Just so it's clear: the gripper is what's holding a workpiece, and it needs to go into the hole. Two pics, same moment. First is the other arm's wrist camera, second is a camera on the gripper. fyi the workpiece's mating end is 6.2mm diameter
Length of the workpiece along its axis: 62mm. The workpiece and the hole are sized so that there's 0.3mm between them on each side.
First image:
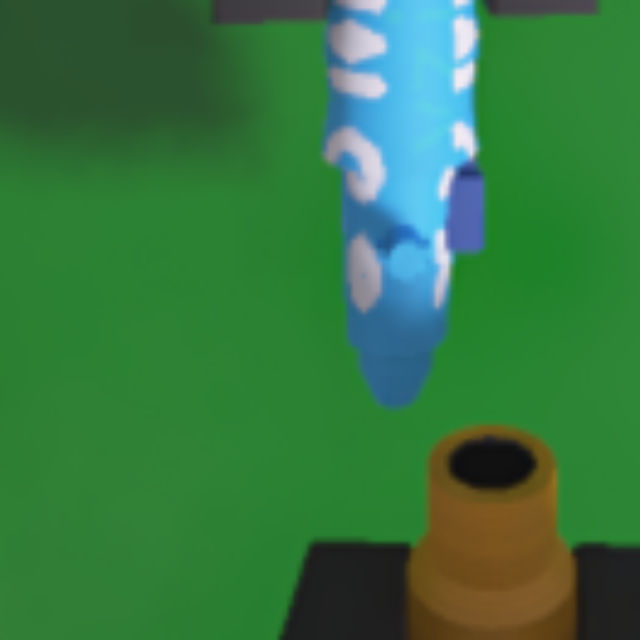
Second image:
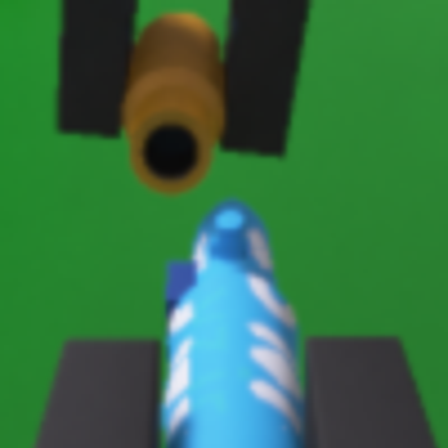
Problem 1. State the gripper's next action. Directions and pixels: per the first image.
Shift the workpiece 0.0080 m right and 0.0055 m towards the camera. Then slide it straight in.
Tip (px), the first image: (395, 395)
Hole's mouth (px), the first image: (491, 462)
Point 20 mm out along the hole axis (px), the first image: (491, 207)
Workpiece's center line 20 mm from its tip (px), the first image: (399, 156)
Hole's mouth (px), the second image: (171, 152)
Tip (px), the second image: (231, 214)
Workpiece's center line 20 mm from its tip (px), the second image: (233, 335)
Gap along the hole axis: 0.0024 m
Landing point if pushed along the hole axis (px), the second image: (231, 202)
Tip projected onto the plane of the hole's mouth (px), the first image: (395, 424)
